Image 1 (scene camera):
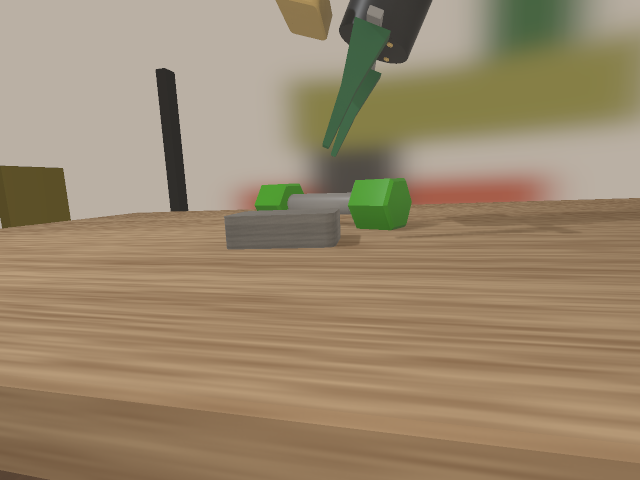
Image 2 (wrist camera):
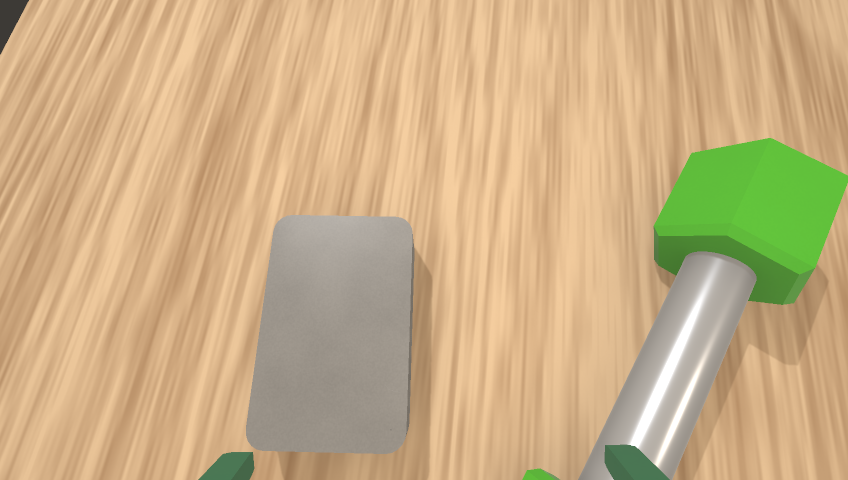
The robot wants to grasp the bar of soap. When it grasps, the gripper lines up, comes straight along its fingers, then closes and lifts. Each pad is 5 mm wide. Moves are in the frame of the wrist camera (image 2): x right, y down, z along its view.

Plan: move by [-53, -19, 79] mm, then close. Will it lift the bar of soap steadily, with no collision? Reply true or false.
false

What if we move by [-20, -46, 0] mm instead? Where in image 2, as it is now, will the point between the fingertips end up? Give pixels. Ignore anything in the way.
[343, 261]
